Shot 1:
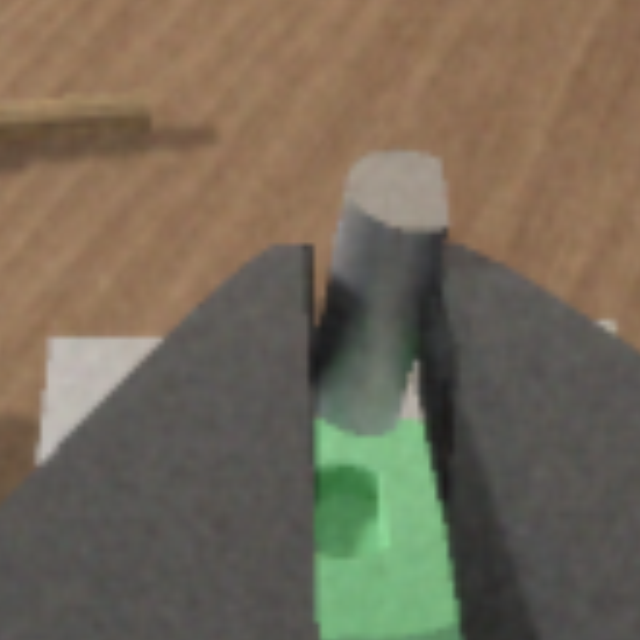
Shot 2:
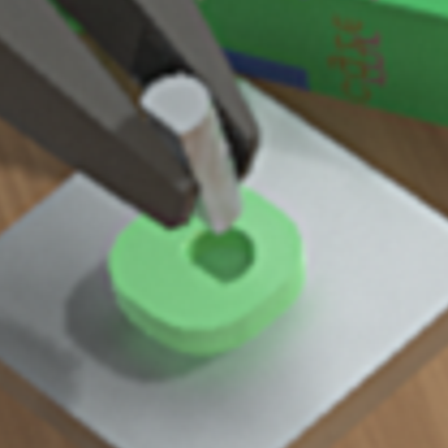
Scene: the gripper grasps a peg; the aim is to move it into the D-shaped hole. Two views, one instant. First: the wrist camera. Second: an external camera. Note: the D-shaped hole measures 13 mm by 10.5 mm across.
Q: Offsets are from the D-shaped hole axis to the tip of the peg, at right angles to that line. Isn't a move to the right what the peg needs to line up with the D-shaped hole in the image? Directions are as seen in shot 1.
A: No
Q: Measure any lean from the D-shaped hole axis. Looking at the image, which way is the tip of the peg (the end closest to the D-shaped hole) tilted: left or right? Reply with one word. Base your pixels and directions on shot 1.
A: left
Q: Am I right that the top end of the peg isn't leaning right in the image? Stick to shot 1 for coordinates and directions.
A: No
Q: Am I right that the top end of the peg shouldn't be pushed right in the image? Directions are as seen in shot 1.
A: Yes
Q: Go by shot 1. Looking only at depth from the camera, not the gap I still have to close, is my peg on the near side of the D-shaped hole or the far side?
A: It's on the far side.
